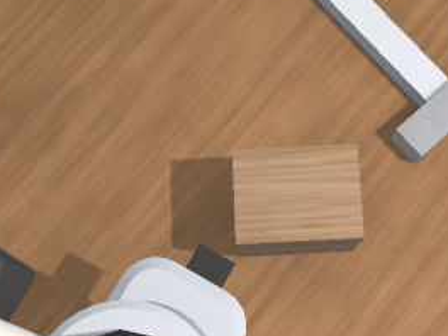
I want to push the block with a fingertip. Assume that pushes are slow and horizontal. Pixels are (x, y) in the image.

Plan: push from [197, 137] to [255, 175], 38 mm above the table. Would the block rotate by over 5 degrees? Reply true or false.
false
